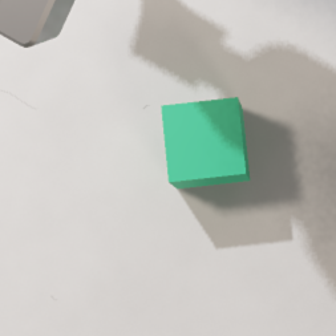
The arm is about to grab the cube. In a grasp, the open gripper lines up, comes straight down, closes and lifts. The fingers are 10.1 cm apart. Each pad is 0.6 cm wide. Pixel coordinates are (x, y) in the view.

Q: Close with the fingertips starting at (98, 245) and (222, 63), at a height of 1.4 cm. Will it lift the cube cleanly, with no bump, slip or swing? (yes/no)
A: no
